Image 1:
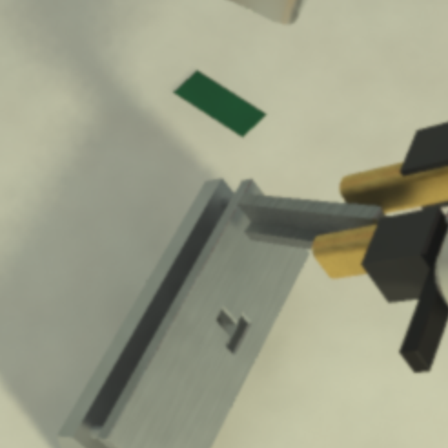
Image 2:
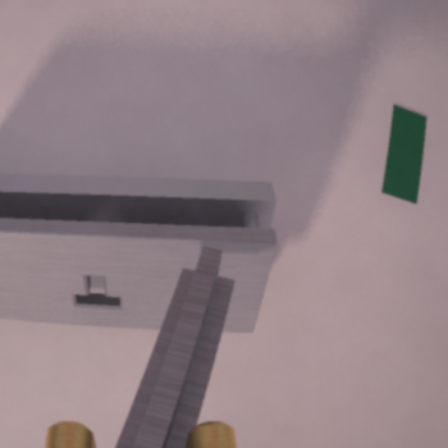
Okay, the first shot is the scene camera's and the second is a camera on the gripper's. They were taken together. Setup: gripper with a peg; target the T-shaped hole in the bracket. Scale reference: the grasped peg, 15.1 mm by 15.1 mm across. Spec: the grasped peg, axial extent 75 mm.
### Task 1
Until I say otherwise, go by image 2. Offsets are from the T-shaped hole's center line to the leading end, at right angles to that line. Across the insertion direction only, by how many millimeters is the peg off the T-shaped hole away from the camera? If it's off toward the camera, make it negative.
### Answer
-29 mm
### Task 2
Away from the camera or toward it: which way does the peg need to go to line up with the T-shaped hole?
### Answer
away
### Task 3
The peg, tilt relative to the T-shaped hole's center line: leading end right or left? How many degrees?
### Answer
Right, 14 degrees
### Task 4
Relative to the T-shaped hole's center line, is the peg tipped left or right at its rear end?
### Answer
Left
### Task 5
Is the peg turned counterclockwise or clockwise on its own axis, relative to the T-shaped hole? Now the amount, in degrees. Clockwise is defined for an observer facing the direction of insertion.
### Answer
Clockwise, 1 degree
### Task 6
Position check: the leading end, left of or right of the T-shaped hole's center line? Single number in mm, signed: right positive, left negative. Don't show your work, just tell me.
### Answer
34
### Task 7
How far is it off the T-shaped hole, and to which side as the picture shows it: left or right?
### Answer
34 mm to the right
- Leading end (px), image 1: (249, 212)
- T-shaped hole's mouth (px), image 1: (231, 326)
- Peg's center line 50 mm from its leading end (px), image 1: (336, 222)
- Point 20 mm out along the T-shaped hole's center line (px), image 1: (268, 324)
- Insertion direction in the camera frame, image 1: [-0.70, -0.04, 0.72]
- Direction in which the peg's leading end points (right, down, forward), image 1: [-0.58, -0.25, 0.78]
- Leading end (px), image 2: (210, 265)
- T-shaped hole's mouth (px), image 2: (96, 292)
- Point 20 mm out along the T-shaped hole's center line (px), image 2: (87, 341)
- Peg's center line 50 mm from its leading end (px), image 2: (157, 428)
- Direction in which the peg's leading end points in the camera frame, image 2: [0.31, -0.63, 0.71]
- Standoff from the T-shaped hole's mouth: 10 mm
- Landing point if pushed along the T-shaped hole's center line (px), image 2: (209, 239)
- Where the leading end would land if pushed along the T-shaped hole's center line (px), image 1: (231, 215)
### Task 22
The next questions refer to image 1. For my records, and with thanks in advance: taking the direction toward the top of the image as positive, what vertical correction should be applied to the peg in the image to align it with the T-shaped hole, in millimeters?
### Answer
-44 mm
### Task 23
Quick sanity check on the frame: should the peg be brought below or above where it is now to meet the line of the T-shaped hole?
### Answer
Below
